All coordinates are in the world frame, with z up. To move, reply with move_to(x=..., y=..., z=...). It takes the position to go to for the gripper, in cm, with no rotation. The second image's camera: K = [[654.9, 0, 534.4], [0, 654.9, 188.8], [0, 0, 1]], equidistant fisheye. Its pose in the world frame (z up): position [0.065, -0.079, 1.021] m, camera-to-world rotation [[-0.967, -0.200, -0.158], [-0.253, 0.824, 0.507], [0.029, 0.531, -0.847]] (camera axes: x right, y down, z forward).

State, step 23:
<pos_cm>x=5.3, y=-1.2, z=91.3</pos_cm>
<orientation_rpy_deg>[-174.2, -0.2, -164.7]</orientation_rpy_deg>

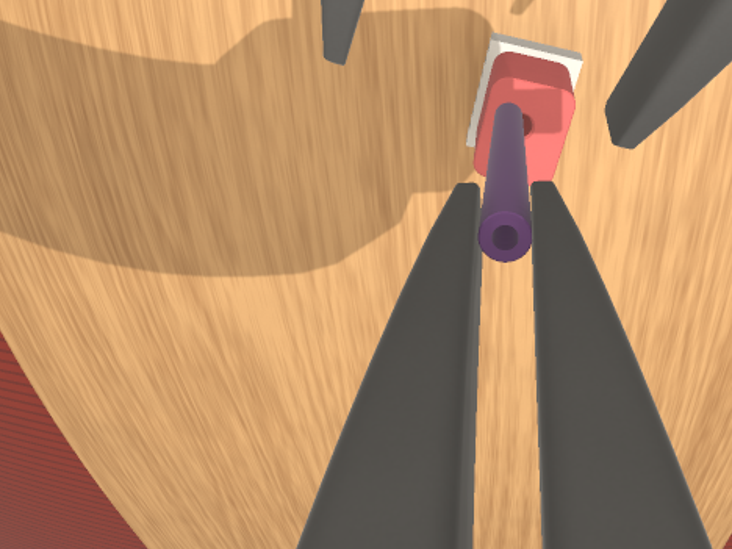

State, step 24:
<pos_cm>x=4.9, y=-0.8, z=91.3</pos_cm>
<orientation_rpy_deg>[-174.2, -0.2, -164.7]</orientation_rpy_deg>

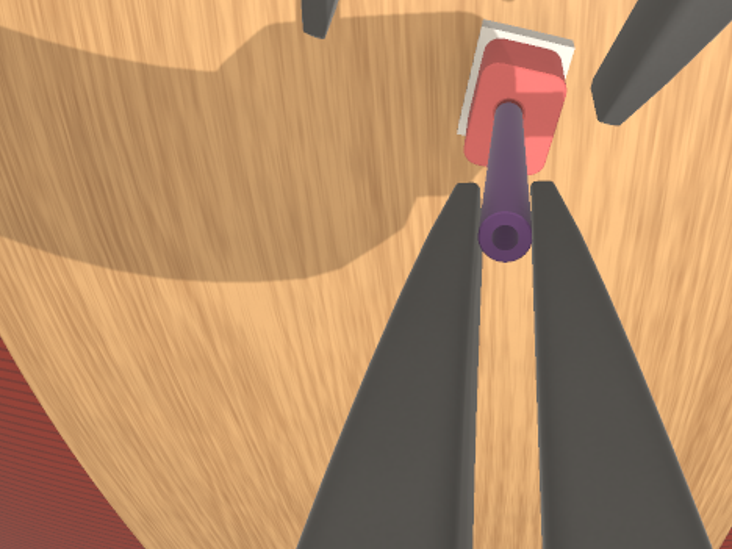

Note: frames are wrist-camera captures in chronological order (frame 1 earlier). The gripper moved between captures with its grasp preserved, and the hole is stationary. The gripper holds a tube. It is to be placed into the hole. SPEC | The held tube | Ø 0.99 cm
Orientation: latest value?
[-174.2, -0.2, -164.7]

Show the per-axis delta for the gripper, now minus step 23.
x=-0.4, y=0.4, z=0.0

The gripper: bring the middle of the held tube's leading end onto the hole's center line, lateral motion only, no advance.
move_to(x=4.8, y=-0.4, z=91.3)
